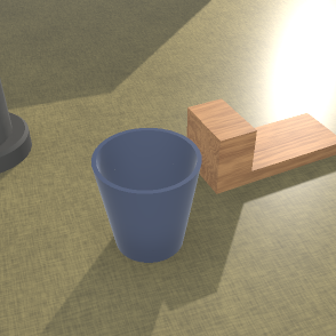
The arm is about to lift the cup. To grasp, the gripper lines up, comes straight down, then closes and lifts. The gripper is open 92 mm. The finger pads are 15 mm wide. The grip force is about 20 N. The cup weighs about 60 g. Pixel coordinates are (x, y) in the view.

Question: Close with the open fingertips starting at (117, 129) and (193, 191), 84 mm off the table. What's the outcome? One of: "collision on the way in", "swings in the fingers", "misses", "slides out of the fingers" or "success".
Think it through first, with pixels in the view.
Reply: Way in: clear.
Between the pads: nothing. They close 3 mm short of it.
Answer: misses
